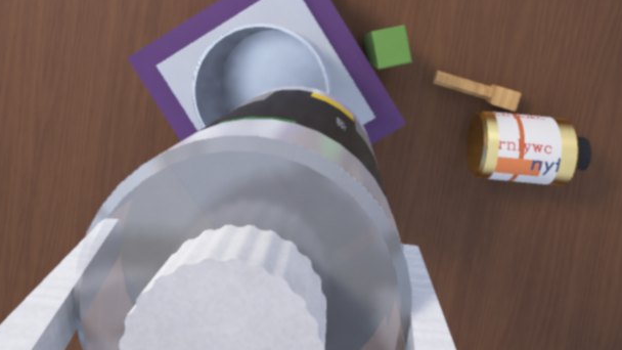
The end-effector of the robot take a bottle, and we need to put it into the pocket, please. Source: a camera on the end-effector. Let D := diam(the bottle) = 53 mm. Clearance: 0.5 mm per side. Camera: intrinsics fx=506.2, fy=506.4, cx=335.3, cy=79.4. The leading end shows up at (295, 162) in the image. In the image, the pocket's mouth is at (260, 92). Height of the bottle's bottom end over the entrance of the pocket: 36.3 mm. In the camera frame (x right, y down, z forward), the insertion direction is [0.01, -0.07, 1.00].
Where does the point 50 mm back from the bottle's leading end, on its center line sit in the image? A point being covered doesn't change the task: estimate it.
(277, 210)
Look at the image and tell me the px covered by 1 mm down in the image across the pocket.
2.4
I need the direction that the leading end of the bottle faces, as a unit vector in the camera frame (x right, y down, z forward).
[0.01, -0.07, 1.00]
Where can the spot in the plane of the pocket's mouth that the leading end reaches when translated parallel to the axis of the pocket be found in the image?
(303, 142)
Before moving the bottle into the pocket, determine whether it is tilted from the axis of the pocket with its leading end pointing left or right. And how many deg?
0°
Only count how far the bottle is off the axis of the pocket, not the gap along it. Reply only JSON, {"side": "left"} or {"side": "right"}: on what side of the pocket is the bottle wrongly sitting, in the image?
{"side": "right"}
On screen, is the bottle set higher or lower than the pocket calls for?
lower
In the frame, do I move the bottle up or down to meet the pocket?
up
